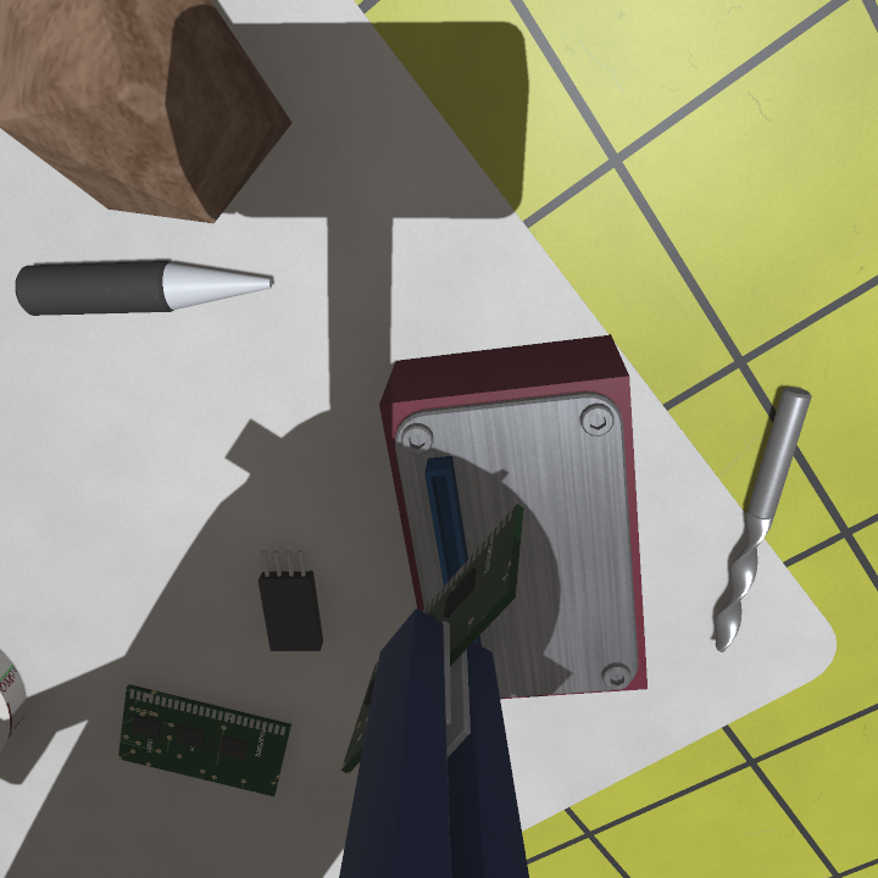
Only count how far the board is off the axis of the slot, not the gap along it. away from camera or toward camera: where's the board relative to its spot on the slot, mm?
toward camera, 5.5 mm
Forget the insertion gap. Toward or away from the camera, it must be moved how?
Away from the camera
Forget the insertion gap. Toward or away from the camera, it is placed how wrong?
Too much toward the camera
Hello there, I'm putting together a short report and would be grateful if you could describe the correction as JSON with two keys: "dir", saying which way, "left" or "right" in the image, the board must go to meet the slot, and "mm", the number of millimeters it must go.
{"dir": "right", "mm": 2.1}
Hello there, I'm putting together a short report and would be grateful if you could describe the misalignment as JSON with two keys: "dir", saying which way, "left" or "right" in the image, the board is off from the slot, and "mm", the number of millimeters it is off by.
{"dir": "left", "mm": 2.1}
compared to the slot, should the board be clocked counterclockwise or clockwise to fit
counterclockwise
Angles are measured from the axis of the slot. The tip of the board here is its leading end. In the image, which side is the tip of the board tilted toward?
Right
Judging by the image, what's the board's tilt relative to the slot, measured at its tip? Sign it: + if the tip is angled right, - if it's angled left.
4°
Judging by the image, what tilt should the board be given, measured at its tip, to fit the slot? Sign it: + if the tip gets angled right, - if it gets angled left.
-4°
